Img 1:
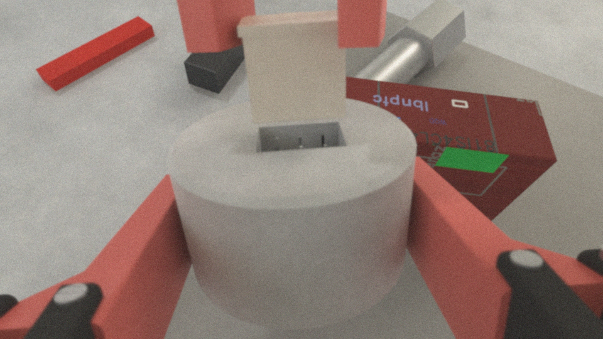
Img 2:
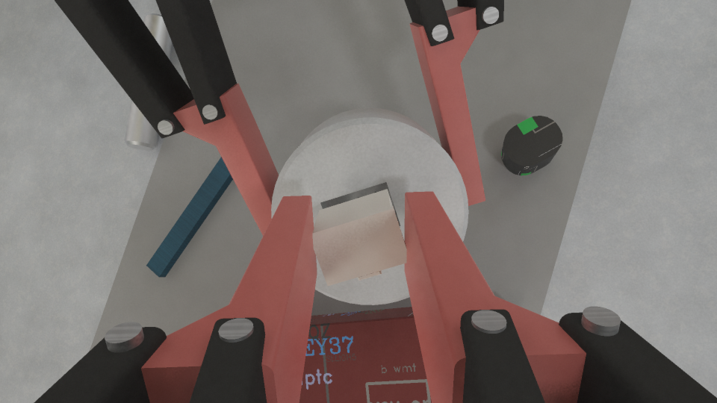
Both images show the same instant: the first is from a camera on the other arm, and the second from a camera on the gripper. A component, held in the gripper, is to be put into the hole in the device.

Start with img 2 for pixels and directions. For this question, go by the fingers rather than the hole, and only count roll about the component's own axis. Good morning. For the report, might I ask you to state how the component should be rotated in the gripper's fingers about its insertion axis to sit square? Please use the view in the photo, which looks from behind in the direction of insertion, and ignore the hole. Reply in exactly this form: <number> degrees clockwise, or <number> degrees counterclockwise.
16 degrees clockwise
